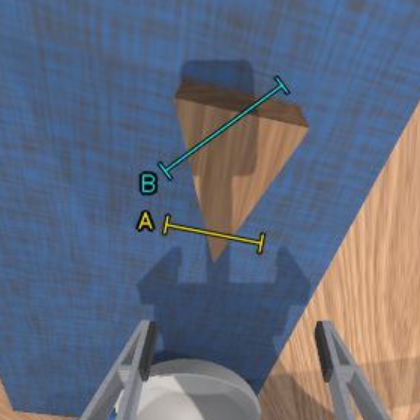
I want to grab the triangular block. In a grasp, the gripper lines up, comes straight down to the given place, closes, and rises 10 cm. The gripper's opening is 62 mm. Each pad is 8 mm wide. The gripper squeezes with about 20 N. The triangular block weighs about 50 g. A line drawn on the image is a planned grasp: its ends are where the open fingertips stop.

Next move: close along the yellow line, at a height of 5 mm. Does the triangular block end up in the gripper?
Yes
